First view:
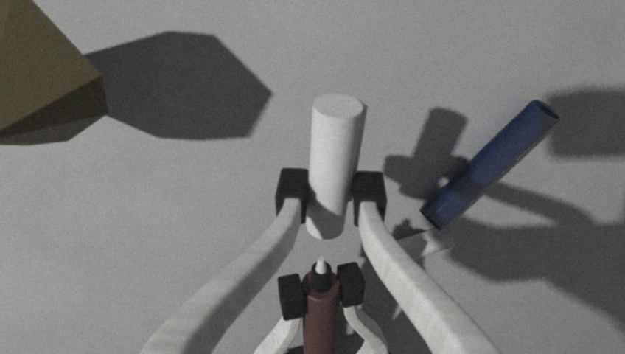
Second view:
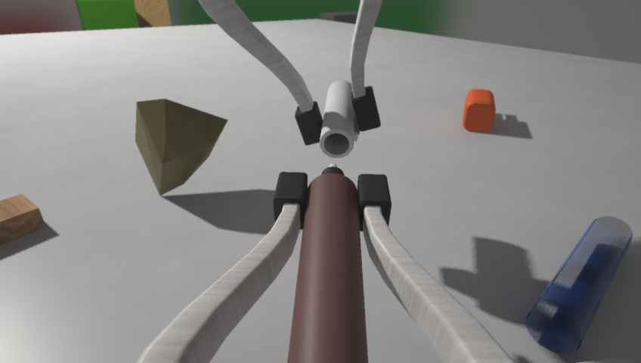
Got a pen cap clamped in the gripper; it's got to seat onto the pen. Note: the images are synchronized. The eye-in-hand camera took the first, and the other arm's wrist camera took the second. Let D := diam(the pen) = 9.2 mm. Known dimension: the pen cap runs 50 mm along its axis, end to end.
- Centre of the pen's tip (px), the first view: (321,258)
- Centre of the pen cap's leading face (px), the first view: (325,225)
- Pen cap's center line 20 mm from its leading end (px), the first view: (329,185)
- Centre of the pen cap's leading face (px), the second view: (336,144)
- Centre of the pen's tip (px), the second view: (333,166)
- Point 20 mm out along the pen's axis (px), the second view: (333,140)
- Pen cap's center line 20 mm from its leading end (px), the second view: (338,120)
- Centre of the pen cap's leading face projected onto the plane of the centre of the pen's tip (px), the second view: (336,168)
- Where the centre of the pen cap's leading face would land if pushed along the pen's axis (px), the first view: (324,256)
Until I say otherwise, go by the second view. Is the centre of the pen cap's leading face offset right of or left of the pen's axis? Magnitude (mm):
1.2 mm right
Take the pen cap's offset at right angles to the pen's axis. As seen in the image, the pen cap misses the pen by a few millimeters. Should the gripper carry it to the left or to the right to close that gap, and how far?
To the left, 1.2 mm
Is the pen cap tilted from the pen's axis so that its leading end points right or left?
Left
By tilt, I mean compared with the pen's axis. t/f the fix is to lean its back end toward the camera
false
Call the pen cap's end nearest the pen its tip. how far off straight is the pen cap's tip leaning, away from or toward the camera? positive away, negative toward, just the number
+2°
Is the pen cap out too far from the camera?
Yes
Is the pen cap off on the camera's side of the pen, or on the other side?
the other side
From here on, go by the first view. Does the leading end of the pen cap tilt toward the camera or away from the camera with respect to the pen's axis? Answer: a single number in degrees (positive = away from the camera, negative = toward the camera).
+1
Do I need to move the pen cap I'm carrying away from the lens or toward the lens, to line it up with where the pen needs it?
I need to move it toward the lens.
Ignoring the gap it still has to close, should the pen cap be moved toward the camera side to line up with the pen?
Yes
